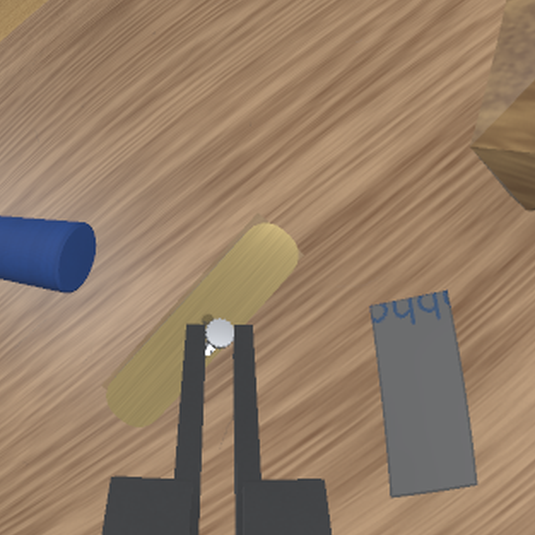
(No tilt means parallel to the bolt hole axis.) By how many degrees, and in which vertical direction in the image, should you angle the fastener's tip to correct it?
20° up
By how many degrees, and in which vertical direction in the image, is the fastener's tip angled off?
20° down
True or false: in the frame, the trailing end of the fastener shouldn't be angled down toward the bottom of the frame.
False
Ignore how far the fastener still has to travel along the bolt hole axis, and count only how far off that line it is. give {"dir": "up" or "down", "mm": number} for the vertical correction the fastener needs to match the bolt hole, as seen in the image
{"dir": "up", "mm": 7}
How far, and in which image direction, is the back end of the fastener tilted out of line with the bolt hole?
8° to the right
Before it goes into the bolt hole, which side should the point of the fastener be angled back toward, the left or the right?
It should be angled back toward the right.
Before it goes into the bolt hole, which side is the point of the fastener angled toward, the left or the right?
It's angled toward the left.
